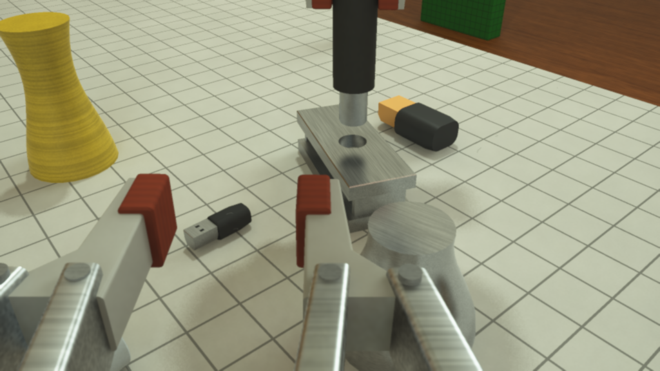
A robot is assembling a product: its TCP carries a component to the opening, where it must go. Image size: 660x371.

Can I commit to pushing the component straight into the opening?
Yes. It's lined up and straight, so push it straight in.
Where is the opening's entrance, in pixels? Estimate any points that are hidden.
[352, 141]
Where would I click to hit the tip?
[353, 120]
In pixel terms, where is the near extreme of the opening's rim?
[352, 148]
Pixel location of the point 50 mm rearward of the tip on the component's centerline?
[355, 12]
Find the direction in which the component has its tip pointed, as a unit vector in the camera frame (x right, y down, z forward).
[0.01, 0.84, 0.55]
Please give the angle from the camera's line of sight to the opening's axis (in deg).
61.5 degrees
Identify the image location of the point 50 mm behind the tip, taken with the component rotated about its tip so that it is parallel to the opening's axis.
[355, 12]
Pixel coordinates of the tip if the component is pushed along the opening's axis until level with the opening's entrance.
[352, 141]
